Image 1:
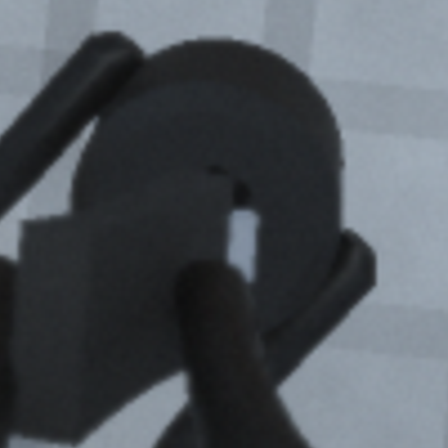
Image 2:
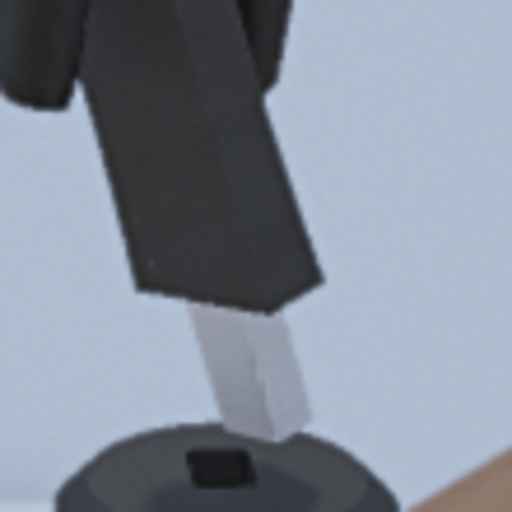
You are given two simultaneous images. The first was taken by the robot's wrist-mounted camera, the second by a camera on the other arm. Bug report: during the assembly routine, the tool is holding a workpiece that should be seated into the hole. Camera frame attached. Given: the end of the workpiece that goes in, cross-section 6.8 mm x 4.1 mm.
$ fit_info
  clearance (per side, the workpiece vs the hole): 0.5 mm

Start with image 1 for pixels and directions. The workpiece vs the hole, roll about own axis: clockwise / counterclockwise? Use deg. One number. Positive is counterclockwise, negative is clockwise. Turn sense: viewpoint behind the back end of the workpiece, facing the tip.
34

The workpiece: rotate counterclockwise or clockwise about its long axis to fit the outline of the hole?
Clockwise

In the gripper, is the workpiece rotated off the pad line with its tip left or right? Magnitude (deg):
22° right

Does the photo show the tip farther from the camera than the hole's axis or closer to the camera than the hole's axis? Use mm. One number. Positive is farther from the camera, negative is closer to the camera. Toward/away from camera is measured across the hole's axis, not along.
1.9

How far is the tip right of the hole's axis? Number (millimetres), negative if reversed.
3.0

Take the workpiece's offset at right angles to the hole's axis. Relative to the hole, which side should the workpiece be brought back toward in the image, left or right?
Left

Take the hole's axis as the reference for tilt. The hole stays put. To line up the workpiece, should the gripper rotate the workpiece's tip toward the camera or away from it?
Rotate the tip 7° toward the camera.

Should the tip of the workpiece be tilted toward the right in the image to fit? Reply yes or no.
no

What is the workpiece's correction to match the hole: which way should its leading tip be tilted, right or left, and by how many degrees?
Left, 15 degrees
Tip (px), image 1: (234, 245)
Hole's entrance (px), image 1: (210, 207)
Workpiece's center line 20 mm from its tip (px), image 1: (167, 276)
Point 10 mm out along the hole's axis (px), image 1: (202, 240)
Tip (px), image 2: (269, 425)
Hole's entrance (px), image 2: (221, 467)
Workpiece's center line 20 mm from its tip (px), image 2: (197, 183)
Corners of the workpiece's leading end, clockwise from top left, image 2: (221, 430), (260, 406), (317, 419), (278, 444)
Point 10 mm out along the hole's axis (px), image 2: (223, 343)
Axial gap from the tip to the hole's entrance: 3.5 mm
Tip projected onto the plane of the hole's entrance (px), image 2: (268, 468)
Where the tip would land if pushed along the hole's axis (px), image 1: (237, 233)
